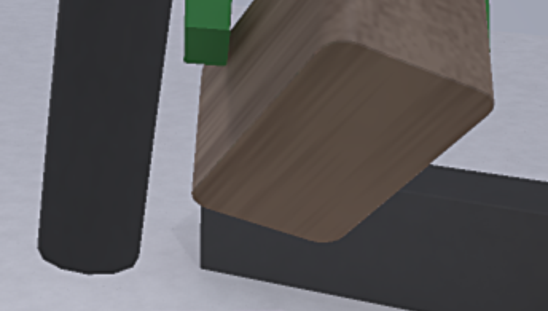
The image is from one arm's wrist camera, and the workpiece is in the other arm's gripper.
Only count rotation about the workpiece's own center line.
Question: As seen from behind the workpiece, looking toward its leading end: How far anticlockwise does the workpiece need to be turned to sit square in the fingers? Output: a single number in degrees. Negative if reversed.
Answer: -23

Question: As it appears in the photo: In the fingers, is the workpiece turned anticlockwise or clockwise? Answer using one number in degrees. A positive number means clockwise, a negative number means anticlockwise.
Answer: +23
